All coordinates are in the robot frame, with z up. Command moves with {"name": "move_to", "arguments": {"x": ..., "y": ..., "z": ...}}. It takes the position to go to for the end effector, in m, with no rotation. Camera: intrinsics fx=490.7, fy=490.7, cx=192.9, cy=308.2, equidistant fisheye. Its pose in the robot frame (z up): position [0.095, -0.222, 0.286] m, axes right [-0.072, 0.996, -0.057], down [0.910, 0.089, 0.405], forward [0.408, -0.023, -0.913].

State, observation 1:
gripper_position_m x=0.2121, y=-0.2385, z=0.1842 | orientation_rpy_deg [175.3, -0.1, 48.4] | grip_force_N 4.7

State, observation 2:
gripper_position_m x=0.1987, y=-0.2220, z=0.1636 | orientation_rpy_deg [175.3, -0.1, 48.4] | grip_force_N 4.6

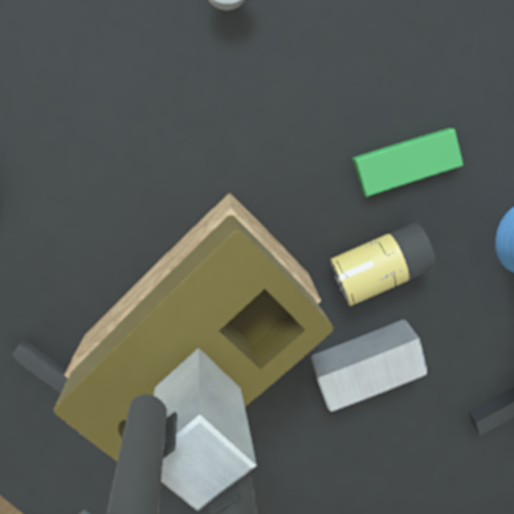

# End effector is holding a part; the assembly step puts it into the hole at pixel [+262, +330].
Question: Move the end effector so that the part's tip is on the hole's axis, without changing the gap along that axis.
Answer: {"name": "move_to", "arguments": {"x": 0.1732, "y": -0.1983, "z": 0.1608}}

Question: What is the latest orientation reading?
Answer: [175.3, -0.1, 48.4]
